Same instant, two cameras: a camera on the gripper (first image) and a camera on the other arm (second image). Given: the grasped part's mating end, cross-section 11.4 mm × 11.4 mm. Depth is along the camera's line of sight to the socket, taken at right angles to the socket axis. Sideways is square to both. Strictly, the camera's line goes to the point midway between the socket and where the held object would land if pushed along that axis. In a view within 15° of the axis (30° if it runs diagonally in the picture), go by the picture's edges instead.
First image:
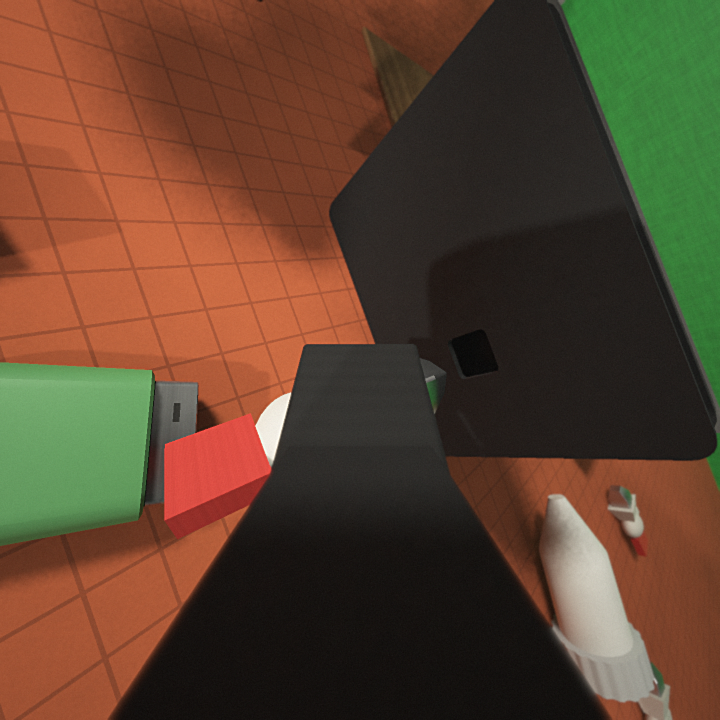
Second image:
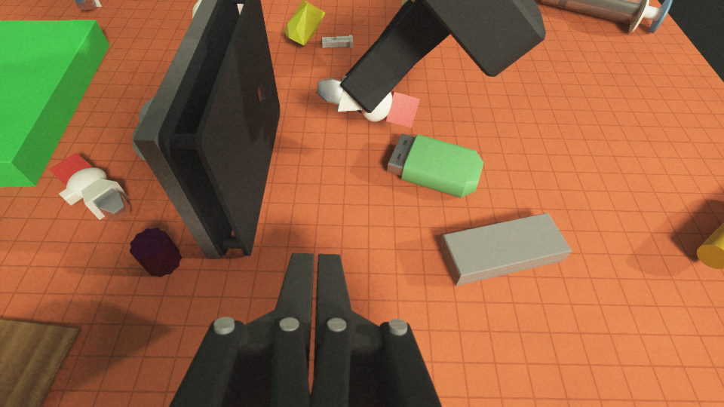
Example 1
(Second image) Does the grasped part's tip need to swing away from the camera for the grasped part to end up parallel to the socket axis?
Yes
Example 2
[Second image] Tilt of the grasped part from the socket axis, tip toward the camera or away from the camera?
Toward
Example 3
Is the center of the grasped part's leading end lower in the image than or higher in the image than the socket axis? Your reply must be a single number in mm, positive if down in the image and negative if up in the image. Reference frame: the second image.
-6
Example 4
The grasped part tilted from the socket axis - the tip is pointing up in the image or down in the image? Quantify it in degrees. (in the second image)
Up, 13 degrees
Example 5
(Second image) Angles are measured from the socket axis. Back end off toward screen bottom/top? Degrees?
Toward screen bottom, 13°
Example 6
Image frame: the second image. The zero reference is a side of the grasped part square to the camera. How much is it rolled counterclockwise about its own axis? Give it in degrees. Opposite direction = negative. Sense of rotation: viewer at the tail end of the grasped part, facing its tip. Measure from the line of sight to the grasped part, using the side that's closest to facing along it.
2
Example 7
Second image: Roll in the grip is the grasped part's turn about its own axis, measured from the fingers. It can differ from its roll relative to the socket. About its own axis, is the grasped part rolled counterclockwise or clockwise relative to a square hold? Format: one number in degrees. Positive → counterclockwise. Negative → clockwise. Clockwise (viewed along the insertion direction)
6
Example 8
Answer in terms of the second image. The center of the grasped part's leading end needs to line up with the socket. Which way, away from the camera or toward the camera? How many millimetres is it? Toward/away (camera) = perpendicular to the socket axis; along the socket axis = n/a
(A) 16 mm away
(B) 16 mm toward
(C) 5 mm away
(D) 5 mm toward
C
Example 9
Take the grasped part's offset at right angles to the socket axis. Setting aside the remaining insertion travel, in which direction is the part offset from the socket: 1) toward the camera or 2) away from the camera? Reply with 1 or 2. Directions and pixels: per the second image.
1
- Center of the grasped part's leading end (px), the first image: (436, 377)
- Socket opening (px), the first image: (471, 355)
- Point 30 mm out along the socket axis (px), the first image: (406, 385)
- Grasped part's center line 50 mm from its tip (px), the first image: (181, 482)
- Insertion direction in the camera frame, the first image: [0.74, -0.25, 0.63]
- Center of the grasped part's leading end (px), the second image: (317, 86)
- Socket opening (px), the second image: (261, 96)
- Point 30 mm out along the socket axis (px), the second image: (321, 98)
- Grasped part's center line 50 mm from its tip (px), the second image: (411, 112)
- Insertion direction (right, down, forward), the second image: [-1.00, -0.03, -0.01]
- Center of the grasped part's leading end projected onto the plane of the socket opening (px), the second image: (258, 84)
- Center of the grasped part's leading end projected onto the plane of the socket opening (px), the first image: (495, 348)
